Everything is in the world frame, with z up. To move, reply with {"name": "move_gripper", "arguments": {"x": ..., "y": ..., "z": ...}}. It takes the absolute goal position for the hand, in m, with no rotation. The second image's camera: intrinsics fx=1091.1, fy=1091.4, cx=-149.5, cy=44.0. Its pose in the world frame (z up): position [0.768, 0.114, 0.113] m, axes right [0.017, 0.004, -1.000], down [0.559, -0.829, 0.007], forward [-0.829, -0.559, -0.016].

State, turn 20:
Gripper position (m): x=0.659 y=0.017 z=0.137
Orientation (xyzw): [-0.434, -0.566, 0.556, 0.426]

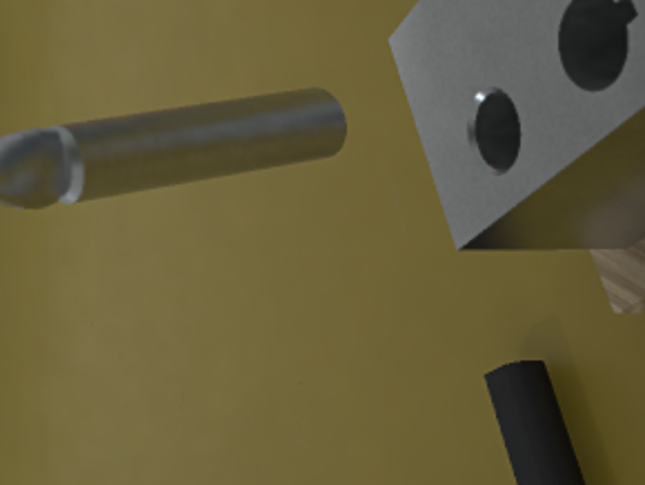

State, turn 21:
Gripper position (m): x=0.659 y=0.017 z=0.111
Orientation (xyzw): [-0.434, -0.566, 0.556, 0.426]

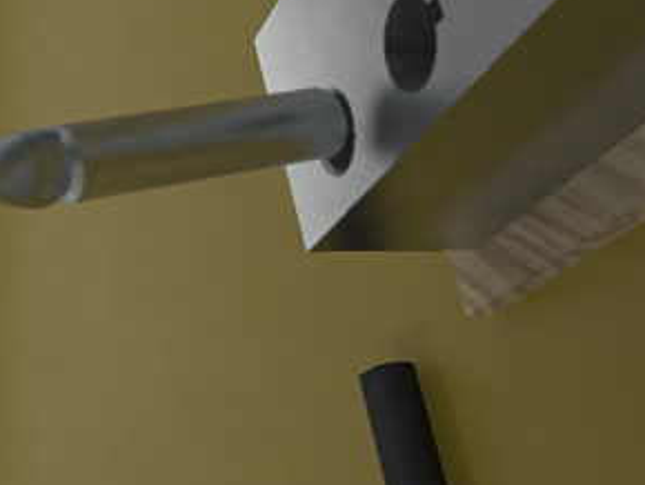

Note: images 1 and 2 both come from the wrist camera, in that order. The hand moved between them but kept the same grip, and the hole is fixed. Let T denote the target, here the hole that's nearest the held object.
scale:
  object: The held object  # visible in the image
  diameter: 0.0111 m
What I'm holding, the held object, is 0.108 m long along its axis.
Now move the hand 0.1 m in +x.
{"name": "move_gripper", "arguments": {"x": 0.759, "y": 0.017, "z": 0.111}}
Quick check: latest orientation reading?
[-0.434, -0.566, 0.556, 0.426]
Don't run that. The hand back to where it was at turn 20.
{"name": "move_gripper", "arguments": {"x": 0.659, "y": 0.017, "z": 0.137}}
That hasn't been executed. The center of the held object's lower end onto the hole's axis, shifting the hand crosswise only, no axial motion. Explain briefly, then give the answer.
Now at x=0.659 y=0.017 z=0.111
Move by x=-0.003 y=-0.004 z=0.000
x: 0.659 - 0.003 = 0.656
y: 0.017 - 0.004 = 0.013
z: 0.111 + 0.000 = 0.111
Final answer: {"name": "move_gripper", "arguments": {"x": 0.656, "y": 0.013, "z": 0.111}}
